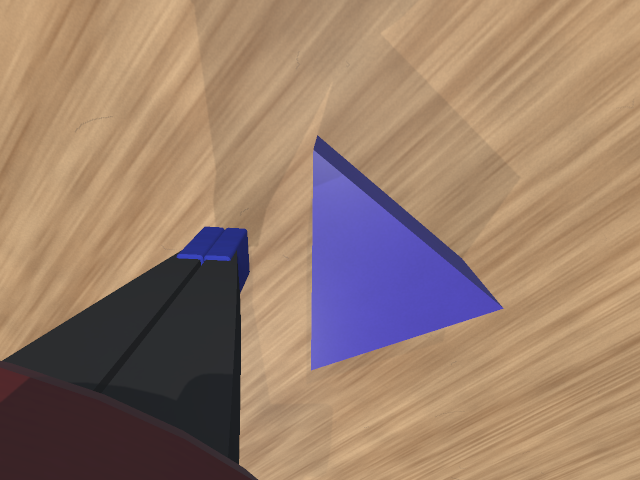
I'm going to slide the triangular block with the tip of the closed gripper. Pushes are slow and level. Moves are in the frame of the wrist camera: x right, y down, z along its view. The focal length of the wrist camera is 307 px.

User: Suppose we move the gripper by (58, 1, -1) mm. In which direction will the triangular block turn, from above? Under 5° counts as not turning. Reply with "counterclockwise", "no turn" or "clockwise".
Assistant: no turn

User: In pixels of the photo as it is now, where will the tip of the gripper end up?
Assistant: (373, 252)

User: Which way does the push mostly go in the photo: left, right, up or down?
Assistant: right

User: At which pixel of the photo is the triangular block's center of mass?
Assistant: (370, 262)

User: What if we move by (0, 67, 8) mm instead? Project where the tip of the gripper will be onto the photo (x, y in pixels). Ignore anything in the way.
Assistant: (233, 406)

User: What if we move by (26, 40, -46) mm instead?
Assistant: (275, 419)

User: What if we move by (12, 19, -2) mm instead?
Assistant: (256, 298)

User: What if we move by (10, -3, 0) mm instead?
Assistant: (252, 243)
